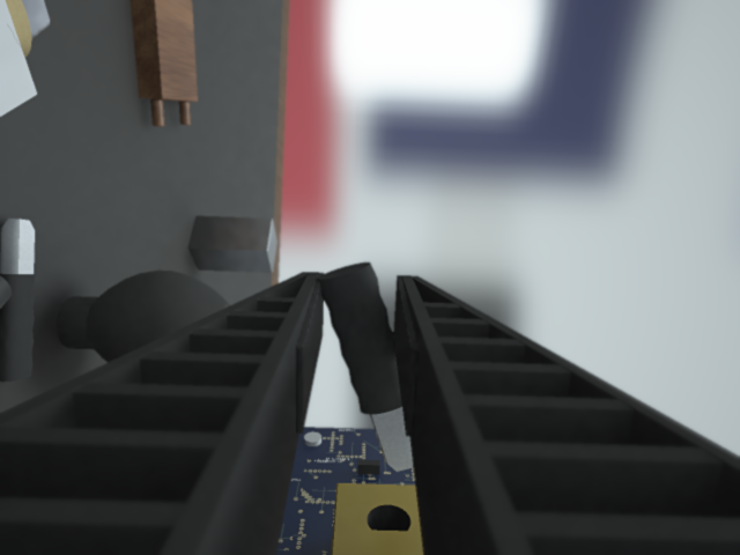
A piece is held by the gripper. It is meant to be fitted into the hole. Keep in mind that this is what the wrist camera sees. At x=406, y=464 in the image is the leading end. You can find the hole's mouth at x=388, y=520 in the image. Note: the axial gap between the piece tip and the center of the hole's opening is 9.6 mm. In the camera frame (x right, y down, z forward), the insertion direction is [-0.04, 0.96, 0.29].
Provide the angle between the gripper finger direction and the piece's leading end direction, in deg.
90.4 deg
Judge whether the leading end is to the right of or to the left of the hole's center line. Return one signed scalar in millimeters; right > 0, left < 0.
2.8
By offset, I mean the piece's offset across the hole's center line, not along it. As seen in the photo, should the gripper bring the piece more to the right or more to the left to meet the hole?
It should bring it more to the left.
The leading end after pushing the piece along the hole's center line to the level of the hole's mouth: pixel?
x=403, y=502
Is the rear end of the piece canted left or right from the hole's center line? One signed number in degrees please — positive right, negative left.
-18.6
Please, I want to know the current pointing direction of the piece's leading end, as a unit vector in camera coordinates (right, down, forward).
[0.28, 0.92, 0.27]
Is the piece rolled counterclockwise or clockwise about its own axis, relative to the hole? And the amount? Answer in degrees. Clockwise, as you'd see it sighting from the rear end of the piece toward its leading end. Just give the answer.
0.0 deg
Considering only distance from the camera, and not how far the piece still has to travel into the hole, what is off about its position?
It is too far from the camera
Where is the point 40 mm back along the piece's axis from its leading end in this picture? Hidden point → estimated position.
x=351, y=293
